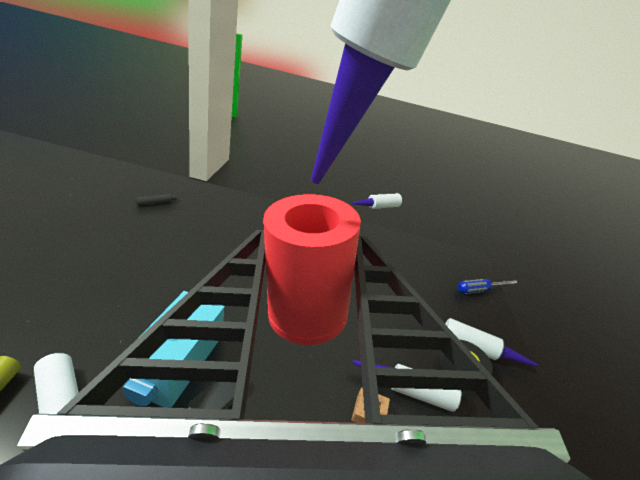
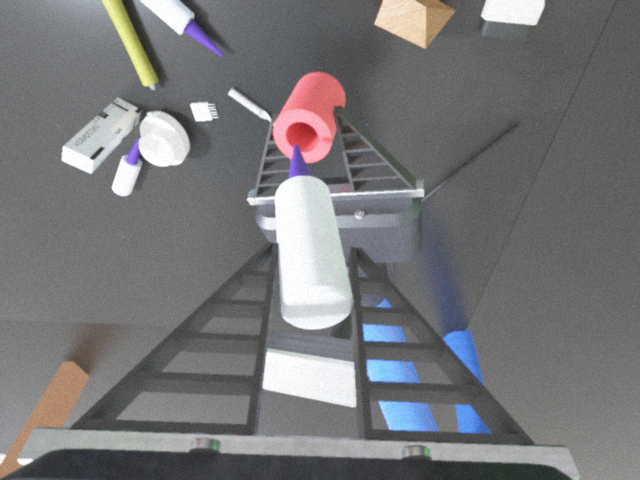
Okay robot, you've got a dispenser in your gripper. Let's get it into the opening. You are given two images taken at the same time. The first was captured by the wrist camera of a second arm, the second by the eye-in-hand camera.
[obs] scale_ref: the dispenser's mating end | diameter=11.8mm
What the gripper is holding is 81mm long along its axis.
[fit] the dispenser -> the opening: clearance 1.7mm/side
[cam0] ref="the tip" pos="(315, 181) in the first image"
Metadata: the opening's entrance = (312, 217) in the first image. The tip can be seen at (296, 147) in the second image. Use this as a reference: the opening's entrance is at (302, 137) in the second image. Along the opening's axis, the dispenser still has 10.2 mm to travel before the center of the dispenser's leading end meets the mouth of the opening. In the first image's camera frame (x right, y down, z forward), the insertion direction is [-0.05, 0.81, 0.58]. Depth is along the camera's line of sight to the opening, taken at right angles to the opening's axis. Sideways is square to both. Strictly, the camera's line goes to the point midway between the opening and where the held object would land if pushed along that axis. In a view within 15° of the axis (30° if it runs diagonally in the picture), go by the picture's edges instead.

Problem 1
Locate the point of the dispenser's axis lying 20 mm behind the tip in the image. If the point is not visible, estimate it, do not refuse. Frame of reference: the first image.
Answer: (346, 109)
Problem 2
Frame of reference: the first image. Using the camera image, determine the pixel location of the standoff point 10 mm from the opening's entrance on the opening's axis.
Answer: (313, 184)
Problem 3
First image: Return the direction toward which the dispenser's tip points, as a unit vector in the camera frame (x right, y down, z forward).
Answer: [-0.37, 0.73, 0.58]
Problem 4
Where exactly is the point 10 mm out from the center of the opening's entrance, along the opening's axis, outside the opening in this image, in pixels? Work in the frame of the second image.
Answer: (296, 150)
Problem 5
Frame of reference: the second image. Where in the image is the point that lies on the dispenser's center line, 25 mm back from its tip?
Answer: (301, 183)
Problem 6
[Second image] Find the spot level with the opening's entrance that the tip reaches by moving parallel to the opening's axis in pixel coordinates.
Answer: (302, 134)
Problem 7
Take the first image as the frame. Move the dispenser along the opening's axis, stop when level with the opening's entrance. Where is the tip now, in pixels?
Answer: (313, 214)
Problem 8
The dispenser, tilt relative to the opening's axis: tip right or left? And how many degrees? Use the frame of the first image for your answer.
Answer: 19° left
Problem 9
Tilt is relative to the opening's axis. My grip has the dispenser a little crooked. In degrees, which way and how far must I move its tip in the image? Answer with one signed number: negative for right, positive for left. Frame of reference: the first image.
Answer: -19°
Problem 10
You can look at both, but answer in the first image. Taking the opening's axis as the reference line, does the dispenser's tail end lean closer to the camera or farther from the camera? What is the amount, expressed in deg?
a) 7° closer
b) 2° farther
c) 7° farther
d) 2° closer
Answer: d
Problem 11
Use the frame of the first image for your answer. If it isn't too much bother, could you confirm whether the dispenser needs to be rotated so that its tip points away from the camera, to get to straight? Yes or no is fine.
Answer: No
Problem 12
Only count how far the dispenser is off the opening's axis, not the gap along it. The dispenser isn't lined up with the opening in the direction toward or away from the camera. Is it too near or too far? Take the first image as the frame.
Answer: Too far
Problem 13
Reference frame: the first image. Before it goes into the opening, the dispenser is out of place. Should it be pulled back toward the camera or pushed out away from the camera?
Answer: Pulled back
